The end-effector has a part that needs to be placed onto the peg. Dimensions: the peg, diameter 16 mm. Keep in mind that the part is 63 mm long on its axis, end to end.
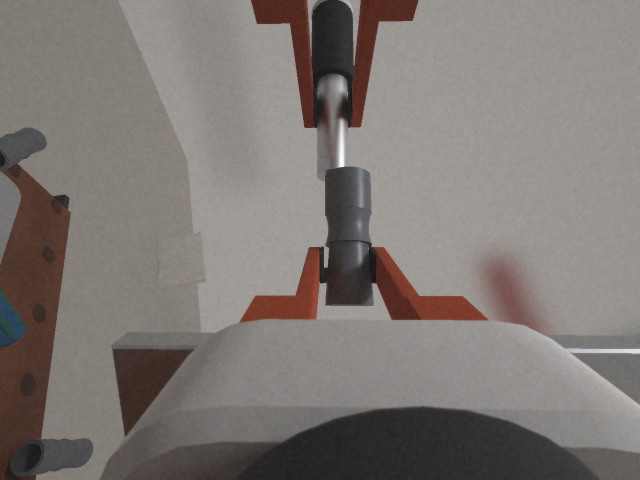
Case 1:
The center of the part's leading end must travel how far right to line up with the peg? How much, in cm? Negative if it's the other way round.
-0.73

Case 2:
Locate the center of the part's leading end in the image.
(347, 176)

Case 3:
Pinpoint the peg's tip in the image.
(332, 176)

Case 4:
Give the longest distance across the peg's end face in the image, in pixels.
32

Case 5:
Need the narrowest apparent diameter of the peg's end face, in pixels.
13

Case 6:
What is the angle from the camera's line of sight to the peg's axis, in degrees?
66

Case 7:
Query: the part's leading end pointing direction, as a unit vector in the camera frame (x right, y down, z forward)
[0.01, -0.97, 0.23]

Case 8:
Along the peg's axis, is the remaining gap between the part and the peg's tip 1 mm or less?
yes

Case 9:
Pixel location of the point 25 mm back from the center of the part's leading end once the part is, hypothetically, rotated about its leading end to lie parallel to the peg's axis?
(348, 224)

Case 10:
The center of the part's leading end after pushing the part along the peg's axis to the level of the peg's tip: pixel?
(347, 175)
